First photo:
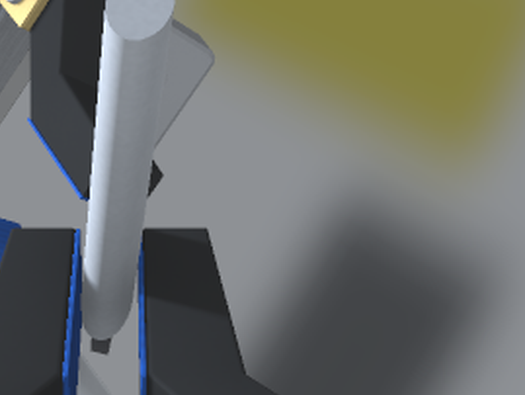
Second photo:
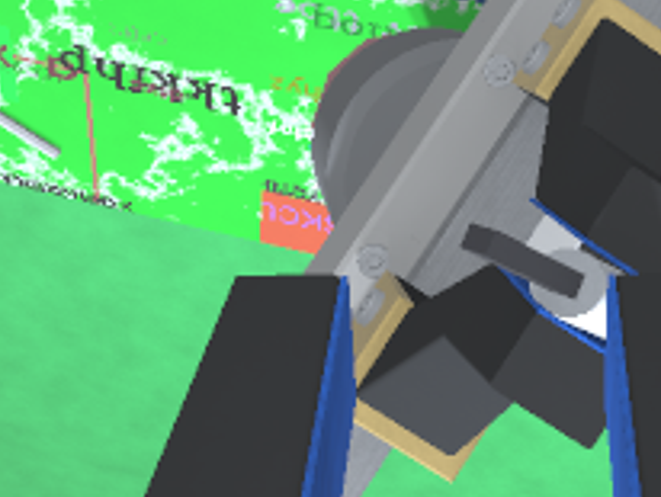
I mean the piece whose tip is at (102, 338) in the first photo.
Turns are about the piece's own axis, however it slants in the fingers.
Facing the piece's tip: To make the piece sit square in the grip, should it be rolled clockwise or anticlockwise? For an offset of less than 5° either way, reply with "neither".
Clockwise
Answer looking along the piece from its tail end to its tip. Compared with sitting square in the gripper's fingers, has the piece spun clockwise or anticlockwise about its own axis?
Clockwise
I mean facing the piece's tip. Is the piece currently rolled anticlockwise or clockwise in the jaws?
Anticlockwise
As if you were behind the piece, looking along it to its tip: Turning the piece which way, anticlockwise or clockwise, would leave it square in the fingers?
Anticlockwise
